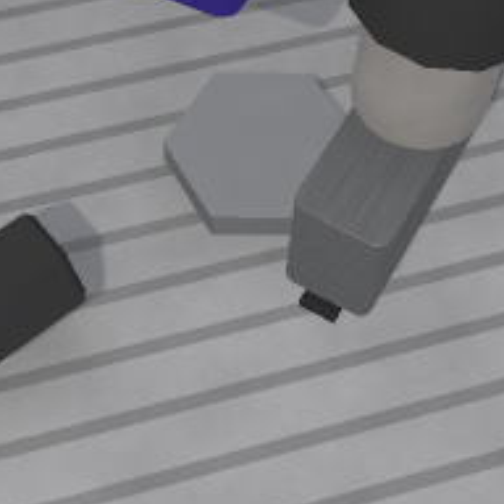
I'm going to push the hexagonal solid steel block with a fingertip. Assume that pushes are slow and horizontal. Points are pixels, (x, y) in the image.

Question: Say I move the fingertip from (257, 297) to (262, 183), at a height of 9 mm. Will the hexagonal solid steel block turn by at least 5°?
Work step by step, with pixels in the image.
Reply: In the image, it goes mostly up.
The center of mass is at (261, 152).
The push's line passes through the center of mass.
Pushing up, through the center of mass, slides it with almost no turn.
Answer: No.
